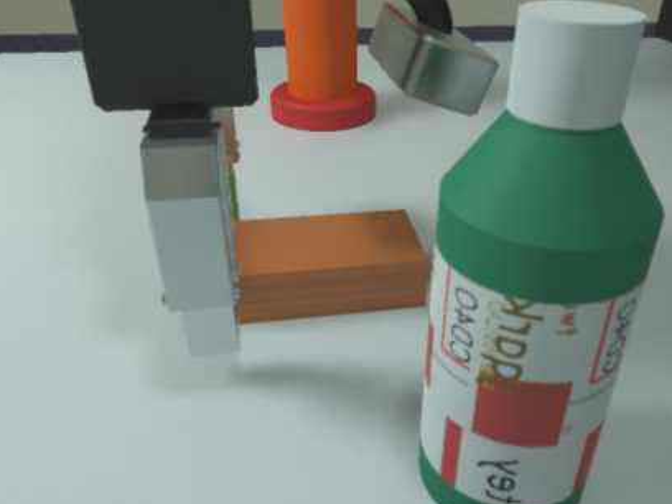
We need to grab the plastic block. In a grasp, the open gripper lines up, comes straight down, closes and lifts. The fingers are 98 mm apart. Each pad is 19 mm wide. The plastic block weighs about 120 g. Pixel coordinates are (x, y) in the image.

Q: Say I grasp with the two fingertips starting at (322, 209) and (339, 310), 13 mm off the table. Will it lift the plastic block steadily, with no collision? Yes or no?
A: Yes
